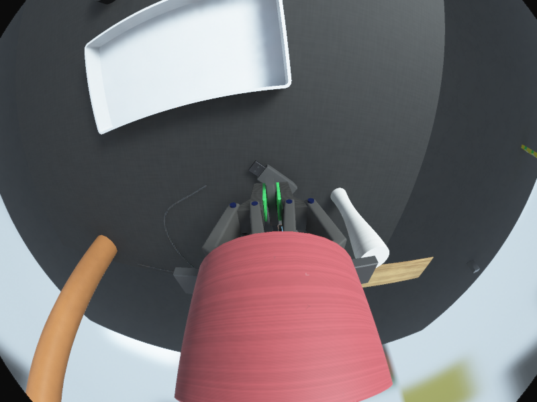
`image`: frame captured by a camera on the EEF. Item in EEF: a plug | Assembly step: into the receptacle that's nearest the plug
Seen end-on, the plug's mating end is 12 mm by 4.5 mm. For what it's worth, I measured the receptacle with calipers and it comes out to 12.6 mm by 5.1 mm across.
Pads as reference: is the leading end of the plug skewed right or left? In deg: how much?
3 deg right
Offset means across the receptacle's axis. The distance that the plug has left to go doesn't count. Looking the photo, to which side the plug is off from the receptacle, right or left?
Left
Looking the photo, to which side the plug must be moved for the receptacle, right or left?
Right
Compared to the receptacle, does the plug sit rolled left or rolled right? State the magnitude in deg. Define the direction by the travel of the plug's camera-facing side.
Hard to tell from this view: somewhere between 13 deg left and 16 deg right. I'd look again from closer, or from another side.
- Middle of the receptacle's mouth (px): (281, 229)
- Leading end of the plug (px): (275, 229)
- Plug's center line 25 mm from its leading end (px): (272, 207)
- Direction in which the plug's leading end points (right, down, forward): [0.10, 0.85, 0.52]
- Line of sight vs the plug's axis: 50 deg
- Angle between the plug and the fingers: 92 deg
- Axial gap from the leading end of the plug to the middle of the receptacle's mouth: 0 mm
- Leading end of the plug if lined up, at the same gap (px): (281, 228)
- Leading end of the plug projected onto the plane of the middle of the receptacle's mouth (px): (275, 229)
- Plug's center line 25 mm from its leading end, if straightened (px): (272, 207)
